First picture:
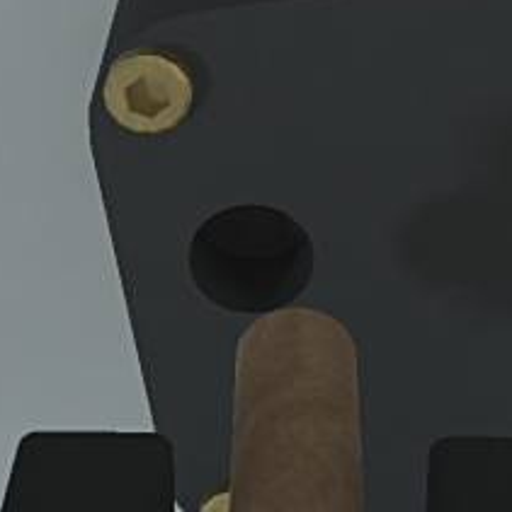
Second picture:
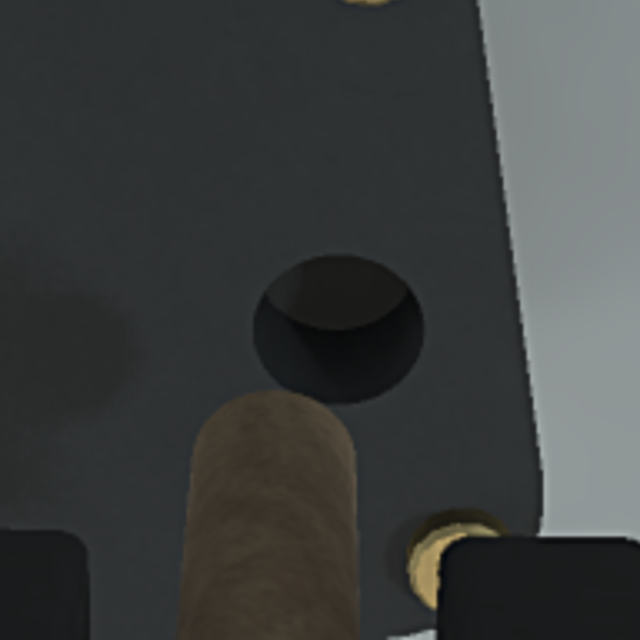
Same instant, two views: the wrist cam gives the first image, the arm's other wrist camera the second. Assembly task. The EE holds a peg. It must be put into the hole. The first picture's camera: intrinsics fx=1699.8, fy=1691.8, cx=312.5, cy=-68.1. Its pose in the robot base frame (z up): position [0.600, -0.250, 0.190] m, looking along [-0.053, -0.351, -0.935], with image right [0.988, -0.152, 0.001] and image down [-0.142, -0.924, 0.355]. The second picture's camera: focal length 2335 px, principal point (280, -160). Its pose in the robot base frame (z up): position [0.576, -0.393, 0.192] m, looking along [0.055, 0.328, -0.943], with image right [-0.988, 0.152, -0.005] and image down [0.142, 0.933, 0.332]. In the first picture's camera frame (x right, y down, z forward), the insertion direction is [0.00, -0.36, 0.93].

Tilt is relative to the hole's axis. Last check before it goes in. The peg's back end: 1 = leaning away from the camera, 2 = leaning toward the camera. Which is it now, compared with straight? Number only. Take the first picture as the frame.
1
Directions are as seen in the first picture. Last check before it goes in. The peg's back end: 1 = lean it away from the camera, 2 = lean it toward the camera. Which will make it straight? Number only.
2
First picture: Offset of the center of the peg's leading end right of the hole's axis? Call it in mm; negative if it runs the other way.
4
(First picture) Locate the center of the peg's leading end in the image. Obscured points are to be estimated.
(296, 357)
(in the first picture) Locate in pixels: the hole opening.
(251, 259)
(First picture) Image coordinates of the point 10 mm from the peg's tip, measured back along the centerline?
(296, 450)
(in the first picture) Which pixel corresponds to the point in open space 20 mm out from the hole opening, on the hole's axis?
(241, 415)
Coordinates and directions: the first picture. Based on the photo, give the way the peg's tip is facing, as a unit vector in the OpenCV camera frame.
[-0.01, -0.40, 0.92]
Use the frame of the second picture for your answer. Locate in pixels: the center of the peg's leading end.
(273, 463)
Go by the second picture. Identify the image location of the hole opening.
(338, 330)
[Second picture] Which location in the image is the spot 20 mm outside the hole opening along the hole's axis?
(345, 541)
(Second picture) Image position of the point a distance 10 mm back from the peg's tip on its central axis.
(270, 574)
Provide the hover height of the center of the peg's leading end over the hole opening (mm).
13 mm
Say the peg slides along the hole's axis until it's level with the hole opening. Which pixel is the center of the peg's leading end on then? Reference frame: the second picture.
(275, 330)
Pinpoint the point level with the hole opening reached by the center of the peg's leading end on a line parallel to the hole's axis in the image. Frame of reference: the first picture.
(297, 259)
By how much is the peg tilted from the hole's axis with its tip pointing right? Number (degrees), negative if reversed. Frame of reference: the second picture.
1
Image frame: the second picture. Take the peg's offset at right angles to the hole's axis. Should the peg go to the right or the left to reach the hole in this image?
The right
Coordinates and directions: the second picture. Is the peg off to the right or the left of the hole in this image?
The left
